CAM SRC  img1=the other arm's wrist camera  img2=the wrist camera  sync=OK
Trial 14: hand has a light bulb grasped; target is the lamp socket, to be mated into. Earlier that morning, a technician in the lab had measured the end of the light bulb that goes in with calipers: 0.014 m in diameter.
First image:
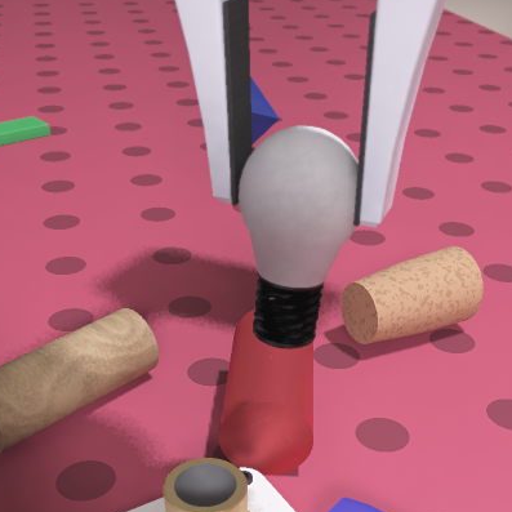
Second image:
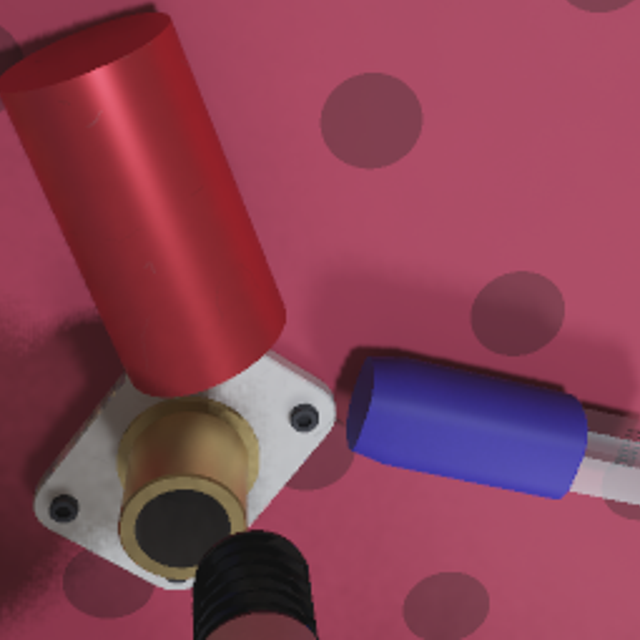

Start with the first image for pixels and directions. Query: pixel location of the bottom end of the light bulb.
x=283, y=334
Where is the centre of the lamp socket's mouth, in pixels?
x=205, y=484
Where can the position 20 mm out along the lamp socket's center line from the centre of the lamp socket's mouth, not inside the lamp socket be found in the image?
x=201, y=416
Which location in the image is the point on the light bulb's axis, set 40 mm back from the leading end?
x=309, y=133
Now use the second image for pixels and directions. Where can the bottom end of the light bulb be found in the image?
x=251, y=577
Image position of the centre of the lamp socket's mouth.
x=182, y=529
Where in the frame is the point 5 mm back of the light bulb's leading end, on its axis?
x=253, y=608
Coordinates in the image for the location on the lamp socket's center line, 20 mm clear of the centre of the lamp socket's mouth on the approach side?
x=172, y=638
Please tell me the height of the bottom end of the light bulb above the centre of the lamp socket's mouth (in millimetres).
31.2 mm
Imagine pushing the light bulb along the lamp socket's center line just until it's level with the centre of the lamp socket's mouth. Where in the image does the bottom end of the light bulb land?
x=251, y=413
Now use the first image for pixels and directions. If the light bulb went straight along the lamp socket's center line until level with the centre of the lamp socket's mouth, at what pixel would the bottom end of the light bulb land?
x=279, y=444
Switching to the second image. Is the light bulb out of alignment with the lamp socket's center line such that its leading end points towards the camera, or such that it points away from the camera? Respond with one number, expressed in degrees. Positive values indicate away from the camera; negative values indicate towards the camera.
5
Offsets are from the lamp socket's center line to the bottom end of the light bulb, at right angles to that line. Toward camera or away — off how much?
20.6 mm toward the camera.
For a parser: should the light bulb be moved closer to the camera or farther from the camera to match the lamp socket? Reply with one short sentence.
It should be moved farther from the camera.
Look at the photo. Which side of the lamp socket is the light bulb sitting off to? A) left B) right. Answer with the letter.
B
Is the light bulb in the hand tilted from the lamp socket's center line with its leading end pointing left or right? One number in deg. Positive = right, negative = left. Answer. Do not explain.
-3
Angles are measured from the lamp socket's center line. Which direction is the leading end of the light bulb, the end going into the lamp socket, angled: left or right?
left
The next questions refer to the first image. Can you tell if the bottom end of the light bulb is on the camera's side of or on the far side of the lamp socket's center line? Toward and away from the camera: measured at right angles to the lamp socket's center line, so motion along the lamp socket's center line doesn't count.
Far side
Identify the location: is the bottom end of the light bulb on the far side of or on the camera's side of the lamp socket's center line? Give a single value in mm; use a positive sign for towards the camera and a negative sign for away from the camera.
-14.1
